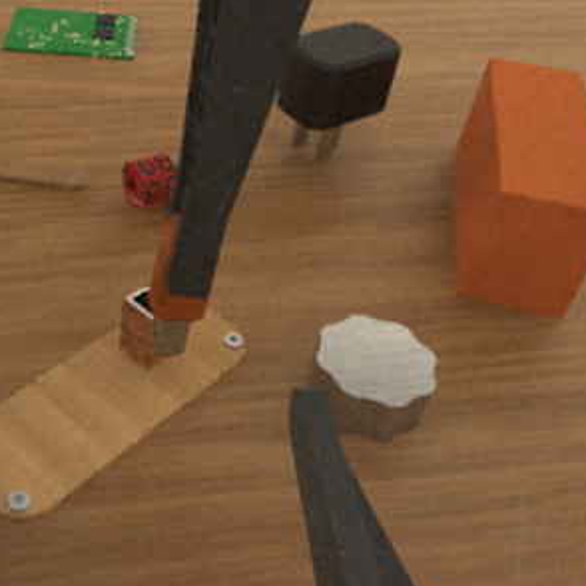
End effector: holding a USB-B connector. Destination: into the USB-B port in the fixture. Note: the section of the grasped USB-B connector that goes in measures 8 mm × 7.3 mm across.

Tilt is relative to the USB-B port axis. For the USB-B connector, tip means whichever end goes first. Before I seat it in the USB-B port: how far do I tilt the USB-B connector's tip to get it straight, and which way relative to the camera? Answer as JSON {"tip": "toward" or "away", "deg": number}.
{"tip": "away", "deg": 8}
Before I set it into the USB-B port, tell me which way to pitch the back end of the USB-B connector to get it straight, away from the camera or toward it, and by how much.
Toward the camera by 8°
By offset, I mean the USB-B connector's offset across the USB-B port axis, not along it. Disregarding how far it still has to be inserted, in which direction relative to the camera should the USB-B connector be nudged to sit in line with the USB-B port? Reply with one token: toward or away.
away
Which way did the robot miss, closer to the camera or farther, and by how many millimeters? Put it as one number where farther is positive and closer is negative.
-17.4 mm
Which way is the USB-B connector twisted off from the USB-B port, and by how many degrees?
Clockwise, 38°
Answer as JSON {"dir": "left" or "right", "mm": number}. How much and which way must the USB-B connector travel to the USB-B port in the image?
{"dir": "left", "mm": 4.8}
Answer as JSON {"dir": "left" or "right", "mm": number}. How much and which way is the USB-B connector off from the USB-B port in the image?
{"dir": "right", "mm": 4.8}
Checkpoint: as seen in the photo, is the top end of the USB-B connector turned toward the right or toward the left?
right
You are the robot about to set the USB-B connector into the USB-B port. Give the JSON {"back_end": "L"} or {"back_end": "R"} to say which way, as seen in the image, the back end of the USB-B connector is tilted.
{"back_end": "R"}
